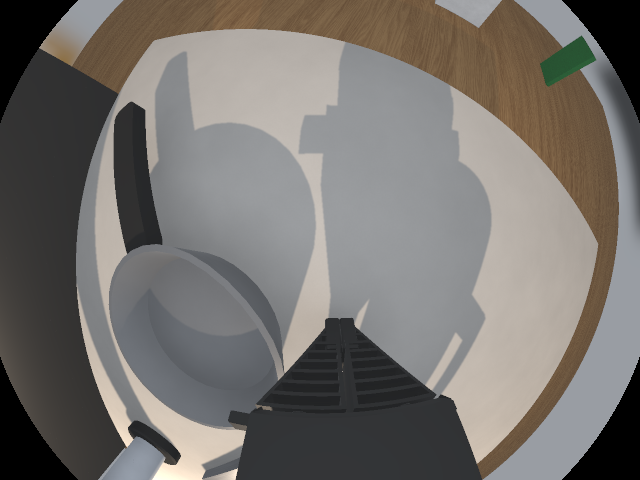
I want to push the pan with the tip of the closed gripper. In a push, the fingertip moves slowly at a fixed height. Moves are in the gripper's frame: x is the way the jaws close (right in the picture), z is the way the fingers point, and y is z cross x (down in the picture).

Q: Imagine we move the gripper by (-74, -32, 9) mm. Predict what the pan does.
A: It slides, and turns counterclockwise by about 15° (seen from above).

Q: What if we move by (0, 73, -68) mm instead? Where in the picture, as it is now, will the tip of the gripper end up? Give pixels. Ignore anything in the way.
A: (337, 466)

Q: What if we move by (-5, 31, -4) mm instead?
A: (329, 364)
